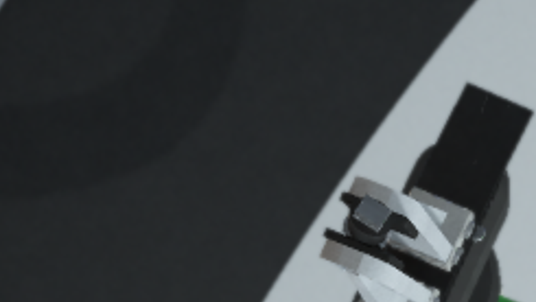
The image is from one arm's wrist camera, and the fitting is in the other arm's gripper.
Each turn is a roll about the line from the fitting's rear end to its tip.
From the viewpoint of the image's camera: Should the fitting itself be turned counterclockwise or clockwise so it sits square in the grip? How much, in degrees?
9° counterclockwise
